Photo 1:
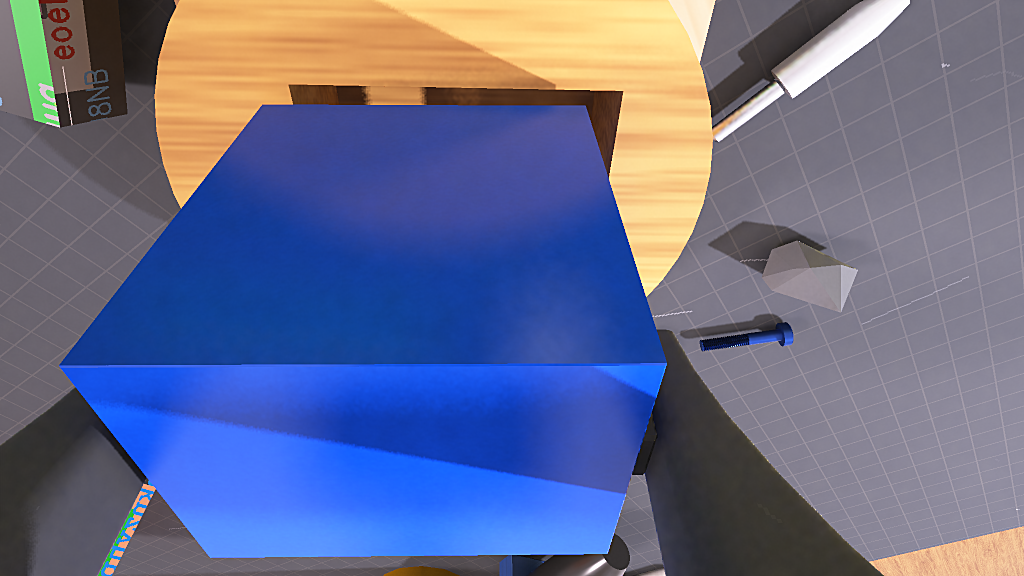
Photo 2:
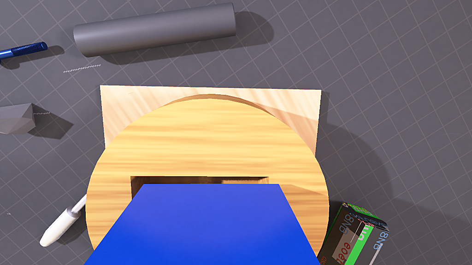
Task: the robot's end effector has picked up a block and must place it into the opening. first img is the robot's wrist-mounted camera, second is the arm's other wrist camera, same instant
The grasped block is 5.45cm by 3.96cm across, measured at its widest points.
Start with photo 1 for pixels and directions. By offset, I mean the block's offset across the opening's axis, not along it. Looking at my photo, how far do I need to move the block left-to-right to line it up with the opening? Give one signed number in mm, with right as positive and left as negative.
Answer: +4.9 mm
